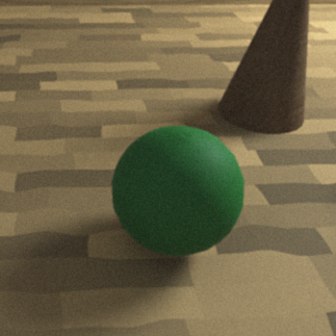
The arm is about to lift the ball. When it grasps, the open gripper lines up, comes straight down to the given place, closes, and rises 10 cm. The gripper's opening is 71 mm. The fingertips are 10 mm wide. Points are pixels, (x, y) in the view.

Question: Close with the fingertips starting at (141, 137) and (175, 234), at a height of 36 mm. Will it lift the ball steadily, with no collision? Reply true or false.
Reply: true
